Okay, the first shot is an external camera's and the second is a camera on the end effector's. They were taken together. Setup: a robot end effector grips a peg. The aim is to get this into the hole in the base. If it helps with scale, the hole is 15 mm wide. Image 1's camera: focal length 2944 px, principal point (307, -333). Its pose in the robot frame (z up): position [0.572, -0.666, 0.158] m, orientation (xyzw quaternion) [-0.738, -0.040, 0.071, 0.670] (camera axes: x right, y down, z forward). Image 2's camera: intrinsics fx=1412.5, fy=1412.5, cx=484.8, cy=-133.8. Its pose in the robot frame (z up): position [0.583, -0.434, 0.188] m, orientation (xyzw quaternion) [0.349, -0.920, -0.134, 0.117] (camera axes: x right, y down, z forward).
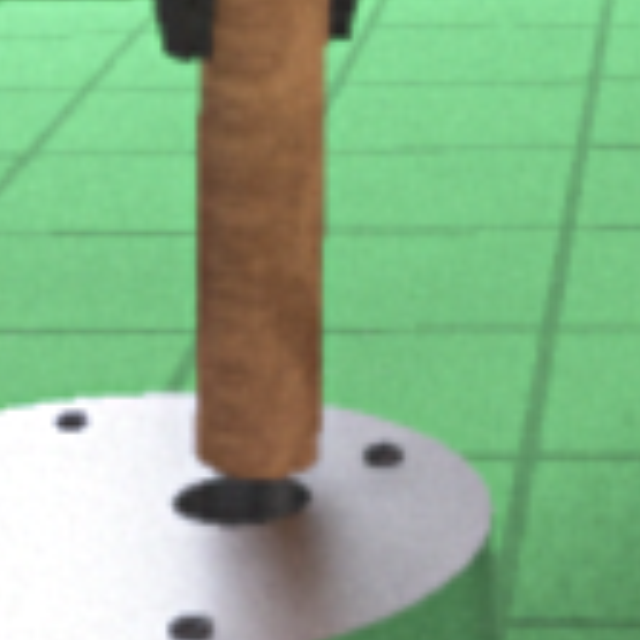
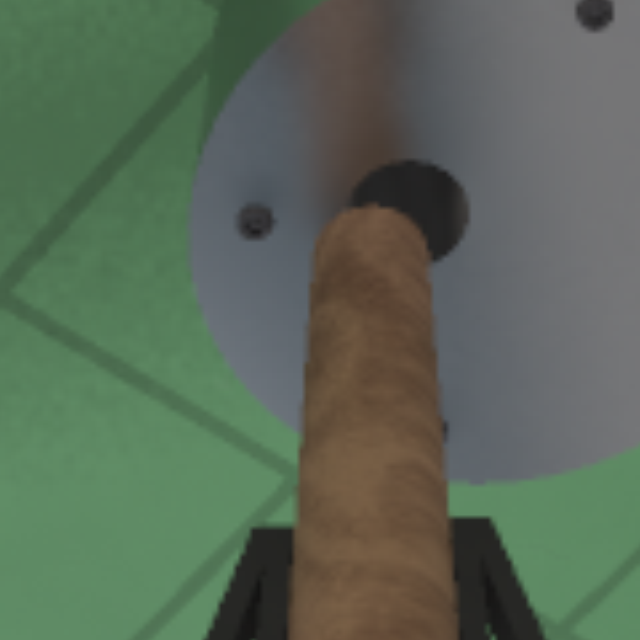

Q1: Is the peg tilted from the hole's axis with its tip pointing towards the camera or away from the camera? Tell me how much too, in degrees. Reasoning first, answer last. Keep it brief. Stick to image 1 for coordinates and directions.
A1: If it were straight, the peg would be seen about 70° from end-on
It's seen about 68° from end-on
Its back end leans 70 - 68 = 2° towards the camera, so its tip points away from the camera
Answer: Away, 2°
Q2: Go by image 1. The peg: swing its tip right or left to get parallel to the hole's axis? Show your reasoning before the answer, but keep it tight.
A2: Tip at (257, 453)
30 mm back along its center line: (260, 182)
If it were straight, that would be at (242, 181)
The difference has a component of 18.0 px right
At about 9.4 px/mm, that's 18.0 / 9.4 = 1.9 mm
Its back end leans asin(1.9 / 30) = 4° that way, so its tip points left
Answer: Right
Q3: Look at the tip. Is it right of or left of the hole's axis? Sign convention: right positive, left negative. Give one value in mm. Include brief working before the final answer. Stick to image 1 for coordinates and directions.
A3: Tip at (257, 453), hole at (241, 499)
Gap along the axis ≈ 2.8 mm
Pushed straight in, it lands at (259, 478)
Its miss has a component of 19.0 px right
Scale that way ≈ 9.38 px/mm
Offset = 19.0 / 9.38 = 2.0 mm
Answer: 2.0
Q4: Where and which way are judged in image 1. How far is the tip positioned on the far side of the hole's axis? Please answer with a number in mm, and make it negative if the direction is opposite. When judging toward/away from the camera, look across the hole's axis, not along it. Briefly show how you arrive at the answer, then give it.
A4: Image 1: tip at (257, 453), hole at (241, 499)
Image 2: tip at (370, 258), hole at (407, 215)
Let g be the gap along the axis, d the offset away from image 1's camera, and s the offset to the right in image 1
s ≈ 2.0 mm
In image 1 it looks 4.6 mm out along the axis: 0.93 g + 0.36 d = 4.6
In image 2 it looks -4.9 mm across the axis (right is positive): -0.6 d - 0.8 s = -4.9
Solving: g = 2.8 mm, d = 5.5 mm
Answer: 5.5
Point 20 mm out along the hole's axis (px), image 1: (231, 314)
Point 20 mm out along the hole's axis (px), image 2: (420, 321)
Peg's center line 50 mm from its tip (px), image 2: (372, 578)
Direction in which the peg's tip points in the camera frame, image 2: [-0.08, -0.27, 0.96]
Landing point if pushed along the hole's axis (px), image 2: (369, 244)
